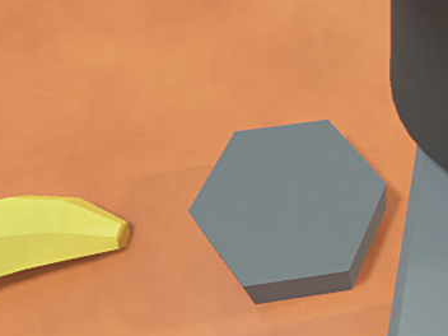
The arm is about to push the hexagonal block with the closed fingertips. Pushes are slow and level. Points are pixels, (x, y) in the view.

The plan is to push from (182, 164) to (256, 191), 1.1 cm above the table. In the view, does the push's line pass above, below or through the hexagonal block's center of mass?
Through it

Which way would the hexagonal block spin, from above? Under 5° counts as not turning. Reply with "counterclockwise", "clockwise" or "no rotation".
no rotation
